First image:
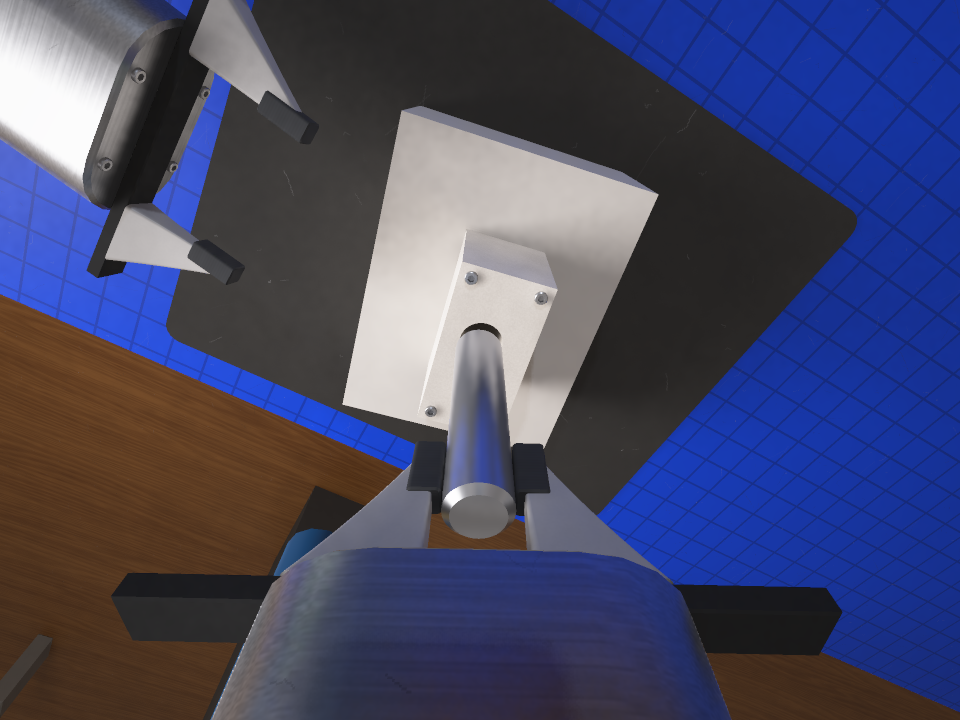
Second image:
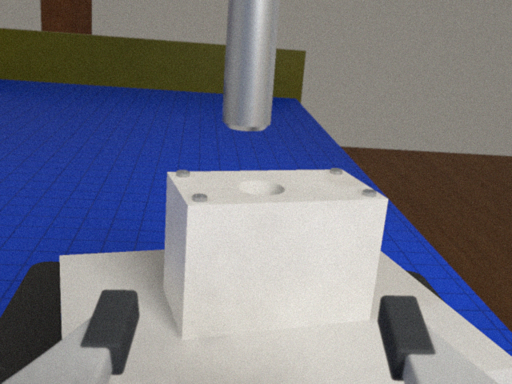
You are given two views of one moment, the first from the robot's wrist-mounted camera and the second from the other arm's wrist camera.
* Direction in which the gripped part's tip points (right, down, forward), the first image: [0.00, -0.47, 0.88]
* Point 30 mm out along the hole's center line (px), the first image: (480, 376)
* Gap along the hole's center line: 25.1 mm
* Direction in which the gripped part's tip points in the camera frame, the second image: [-0.07, 0.95, 0.30]

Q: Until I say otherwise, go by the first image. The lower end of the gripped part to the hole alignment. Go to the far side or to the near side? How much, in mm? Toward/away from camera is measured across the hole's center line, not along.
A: Far side, 9.8 mm
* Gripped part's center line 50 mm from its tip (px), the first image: (478, 422)
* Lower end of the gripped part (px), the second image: (245, 127)
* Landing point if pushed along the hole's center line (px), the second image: (241, 190)
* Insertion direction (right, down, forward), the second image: [-0.08, 0.95, 0.31]
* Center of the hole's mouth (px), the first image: (481, 342)
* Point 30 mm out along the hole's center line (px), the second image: (267, 112)
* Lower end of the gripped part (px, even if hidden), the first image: (478, 348)
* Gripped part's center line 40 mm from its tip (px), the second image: (253, 15)

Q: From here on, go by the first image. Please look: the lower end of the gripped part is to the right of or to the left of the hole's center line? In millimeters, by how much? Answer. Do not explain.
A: Left, 0.9 mm

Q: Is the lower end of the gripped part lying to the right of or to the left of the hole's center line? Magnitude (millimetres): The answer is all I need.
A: Left, 0.9 mm
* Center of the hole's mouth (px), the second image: (261, 187)
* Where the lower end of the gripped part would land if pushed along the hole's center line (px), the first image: (479, 322)

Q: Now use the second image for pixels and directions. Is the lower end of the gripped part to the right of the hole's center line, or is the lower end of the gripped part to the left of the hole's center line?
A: Left

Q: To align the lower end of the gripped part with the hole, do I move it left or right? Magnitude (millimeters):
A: Right, 7.6 mm
